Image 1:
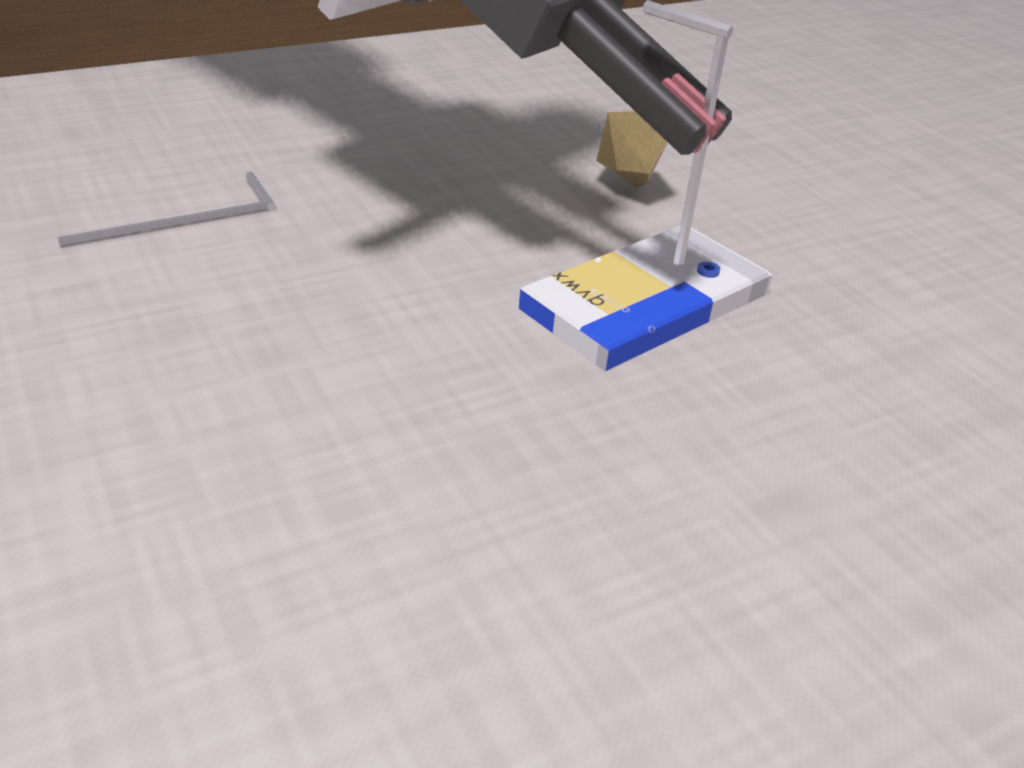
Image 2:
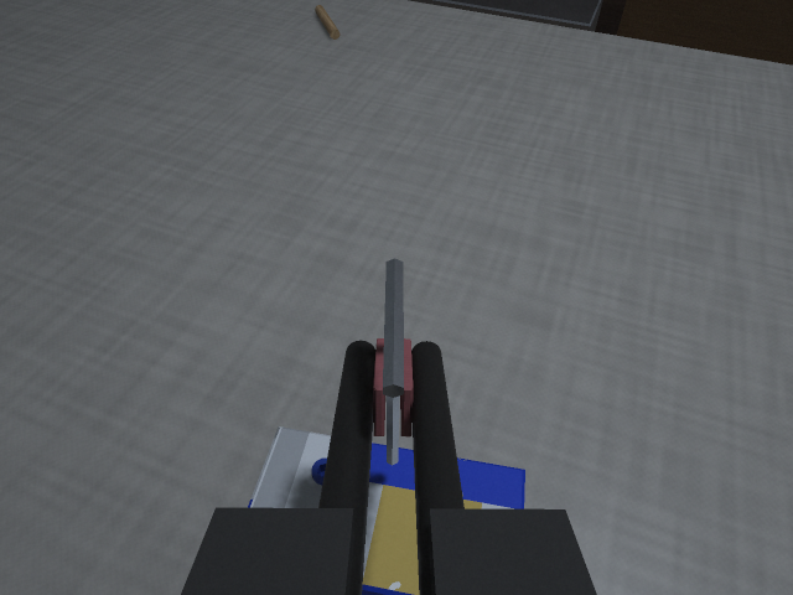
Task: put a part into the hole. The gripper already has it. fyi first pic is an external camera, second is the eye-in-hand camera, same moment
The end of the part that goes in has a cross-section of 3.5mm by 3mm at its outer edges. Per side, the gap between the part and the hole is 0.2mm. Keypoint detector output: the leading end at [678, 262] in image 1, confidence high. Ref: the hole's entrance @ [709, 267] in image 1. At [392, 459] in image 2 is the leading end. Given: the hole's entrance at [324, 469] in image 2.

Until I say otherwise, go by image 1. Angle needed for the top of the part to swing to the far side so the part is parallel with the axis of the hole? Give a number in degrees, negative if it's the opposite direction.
0.0
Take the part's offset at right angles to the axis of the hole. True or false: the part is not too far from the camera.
True
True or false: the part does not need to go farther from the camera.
False
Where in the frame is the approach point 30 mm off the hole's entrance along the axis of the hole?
[728, 181]
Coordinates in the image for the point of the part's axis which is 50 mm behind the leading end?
[709, 102]
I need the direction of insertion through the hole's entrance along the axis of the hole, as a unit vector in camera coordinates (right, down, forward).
[-0.07, 0.79, 0.61]
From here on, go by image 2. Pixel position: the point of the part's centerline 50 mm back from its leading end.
[393, 342]
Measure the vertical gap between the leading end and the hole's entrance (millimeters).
9.0 mm
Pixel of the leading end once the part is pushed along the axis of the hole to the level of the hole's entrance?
[392, 475]
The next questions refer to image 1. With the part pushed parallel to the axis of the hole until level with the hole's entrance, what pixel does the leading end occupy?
[673, 287]
